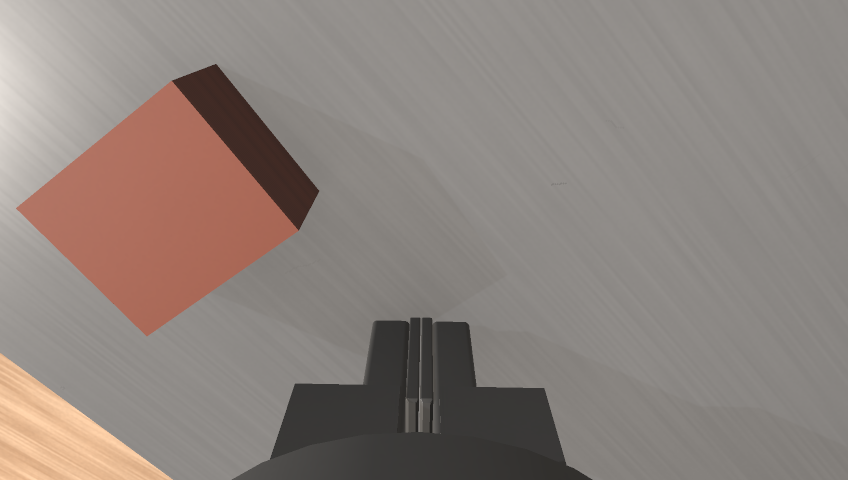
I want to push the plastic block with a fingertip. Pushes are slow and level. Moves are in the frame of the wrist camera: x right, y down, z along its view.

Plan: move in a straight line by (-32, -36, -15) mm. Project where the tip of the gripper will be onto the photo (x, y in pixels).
(243, 169)

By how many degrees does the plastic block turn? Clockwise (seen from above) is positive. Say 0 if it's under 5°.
-34
